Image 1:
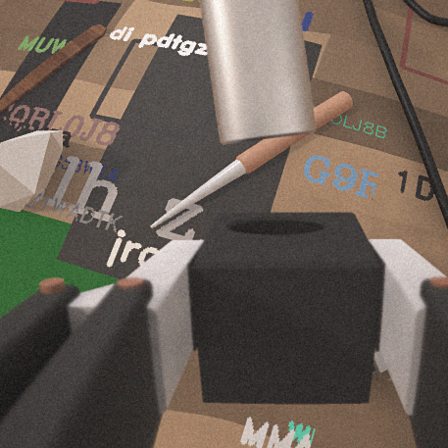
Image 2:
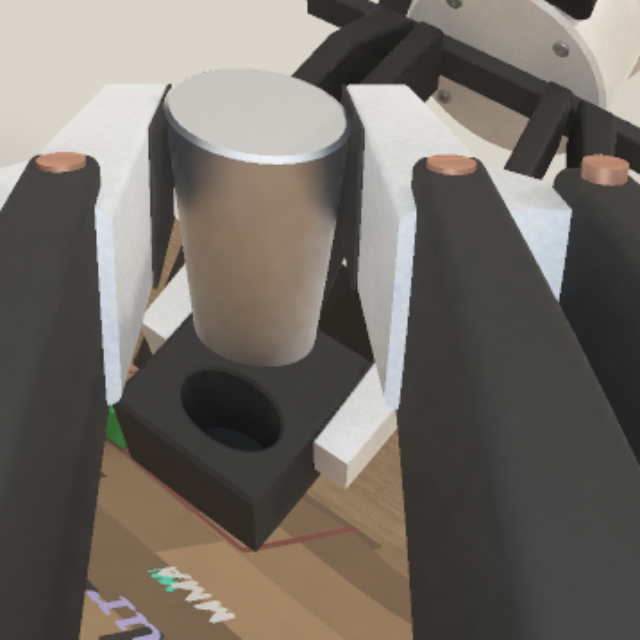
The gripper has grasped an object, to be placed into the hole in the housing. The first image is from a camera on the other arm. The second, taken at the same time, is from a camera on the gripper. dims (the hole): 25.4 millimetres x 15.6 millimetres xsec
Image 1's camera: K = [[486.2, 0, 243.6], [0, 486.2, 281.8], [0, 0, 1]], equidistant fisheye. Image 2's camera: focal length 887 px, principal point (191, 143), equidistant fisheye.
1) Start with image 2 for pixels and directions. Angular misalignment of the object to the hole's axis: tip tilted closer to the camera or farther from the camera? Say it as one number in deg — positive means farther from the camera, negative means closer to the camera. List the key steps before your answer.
Tip at (254, 332)
50 mm back along its center line: (255, 206)
If it were straight, that would be at (247, 167)
The difference has a component of 37.5 px closer to the camera
At about 5.11 px/mm, that's 37.5 / 5.11 = 7.3 mm
Its rear end leans asin(7.3 / 50) = 8° that way, so its tip points farther from the camera
Answer: +8

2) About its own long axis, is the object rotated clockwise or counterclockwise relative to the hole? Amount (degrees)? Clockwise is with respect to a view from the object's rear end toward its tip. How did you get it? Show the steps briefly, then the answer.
Across its tip, its midline runs from (199, 321) to (309, 343)
Matched to the hole, that would run from (210, 300) to (299, 365)
So it's rolled about 26° counterclockwise
Answer: Counterclockwise, 26°

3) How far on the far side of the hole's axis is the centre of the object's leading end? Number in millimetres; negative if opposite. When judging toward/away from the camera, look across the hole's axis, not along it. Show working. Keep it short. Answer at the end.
Image 2: tip at (254, 332), hole at (229, 408)
Image 1: tip at (269, 138), hole at (277, 225)
Let g be the gap along the axis, d the offset away from image 2's camera, and s the offset to the right in image 2
s ≈ 6.0 mm
In image 2 it looks 14.5 mm out along the axis: 0.43 g + 0.9 d - 0.03 s = 14.5
In image 1 it looks 20.6 mm out along the axis: 0.96 g - 0.21 d - 0.18 s = 20.6
Solving: g = 23.7 mm, d = 5.0 mm
Answer: +5.0

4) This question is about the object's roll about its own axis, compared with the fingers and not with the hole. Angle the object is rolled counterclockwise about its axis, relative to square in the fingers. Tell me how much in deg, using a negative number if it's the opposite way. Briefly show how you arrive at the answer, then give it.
Across its tip, its midline runs from (199, 321) to (309, 343)
Square in the fingers, that would run from (197, 331) to (310, 333)
So it's rolled about 12° clockwise
Answer: -12
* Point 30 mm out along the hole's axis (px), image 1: (274, 110)
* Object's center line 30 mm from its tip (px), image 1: (252, 16)
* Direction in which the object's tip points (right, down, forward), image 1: [0.14, 0.95, 0.29]
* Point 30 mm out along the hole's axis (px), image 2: (223, 340)
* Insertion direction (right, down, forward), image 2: [0.08, 0.68, 0.73]
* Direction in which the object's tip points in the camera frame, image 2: [0.06, 0.56, 0.83]
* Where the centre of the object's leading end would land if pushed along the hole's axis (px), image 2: (256, 386)
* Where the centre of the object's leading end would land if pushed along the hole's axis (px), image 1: (271, 233)
